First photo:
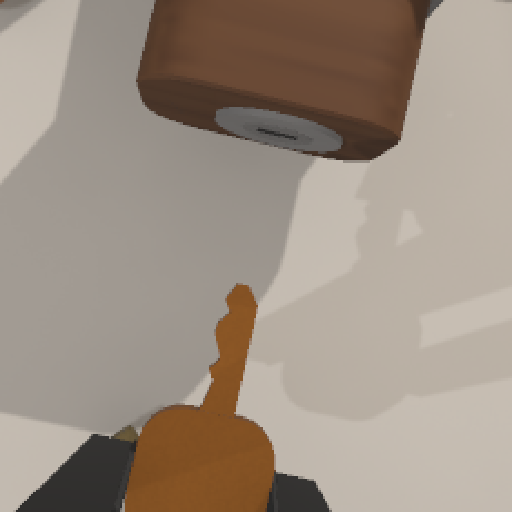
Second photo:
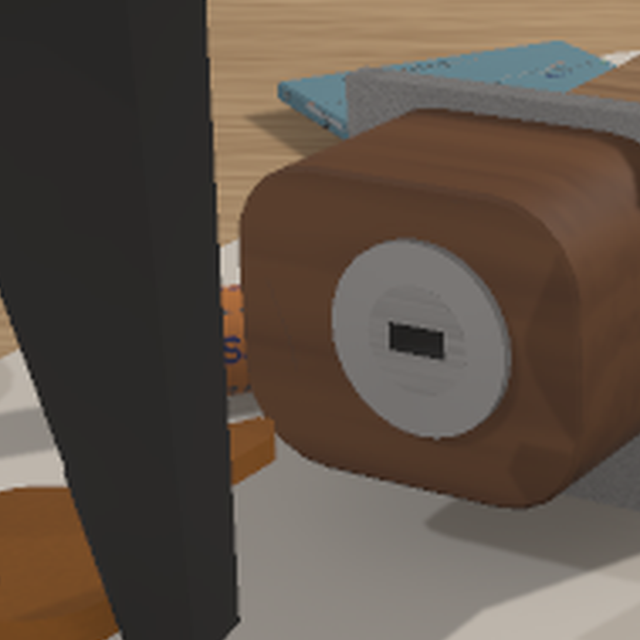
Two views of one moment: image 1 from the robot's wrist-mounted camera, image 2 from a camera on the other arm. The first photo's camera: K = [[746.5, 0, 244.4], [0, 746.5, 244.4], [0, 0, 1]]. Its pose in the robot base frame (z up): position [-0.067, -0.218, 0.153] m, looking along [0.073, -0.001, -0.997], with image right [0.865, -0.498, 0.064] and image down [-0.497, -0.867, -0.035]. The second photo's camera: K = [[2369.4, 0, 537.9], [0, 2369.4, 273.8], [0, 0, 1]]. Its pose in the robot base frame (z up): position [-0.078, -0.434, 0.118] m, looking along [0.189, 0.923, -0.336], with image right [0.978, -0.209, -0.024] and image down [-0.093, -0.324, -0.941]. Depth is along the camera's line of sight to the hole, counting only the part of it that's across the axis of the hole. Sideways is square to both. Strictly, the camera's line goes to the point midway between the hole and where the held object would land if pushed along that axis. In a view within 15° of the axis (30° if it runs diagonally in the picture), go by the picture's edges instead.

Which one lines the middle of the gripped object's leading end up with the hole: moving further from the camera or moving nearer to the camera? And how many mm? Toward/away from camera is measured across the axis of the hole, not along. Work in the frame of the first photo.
0 mm
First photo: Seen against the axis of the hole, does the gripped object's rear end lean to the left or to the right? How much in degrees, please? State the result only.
0°
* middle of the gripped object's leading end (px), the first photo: (243, 284)
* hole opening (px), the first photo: (277, 134)
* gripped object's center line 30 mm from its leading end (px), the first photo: (204, 461)
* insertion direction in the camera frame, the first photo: [0.22, -0.97, 0.05]
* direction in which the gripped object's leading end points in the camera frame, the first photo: [0.21, -0.98, 0.05]
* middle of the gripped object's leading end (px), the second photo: (267, 430)
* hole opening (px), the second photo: (416, 341)
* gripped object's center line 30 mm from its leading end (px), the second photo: (59, 553)
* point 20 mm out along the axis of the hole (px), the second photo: (304, 407)
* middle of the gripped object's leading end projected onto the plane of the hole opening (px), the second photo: (416, 342)
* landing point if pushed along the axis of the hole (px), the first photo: (276, 134)
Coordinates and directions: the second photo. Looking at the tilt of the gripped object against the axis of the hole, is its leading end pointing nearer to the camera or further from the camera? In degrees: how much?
0°
